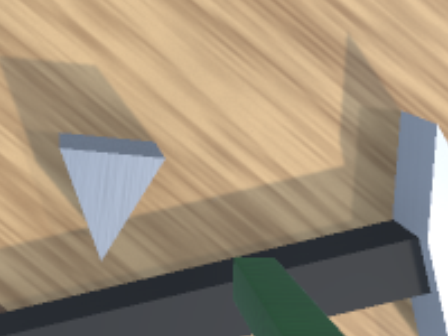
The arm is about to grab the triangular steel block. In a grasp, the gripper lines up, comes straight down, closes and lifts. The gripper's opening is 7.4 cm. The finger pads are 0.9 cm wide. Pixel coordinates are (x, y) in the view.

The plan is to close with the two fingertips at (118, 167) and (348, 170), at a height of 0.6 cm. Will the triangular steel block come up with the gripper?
No.
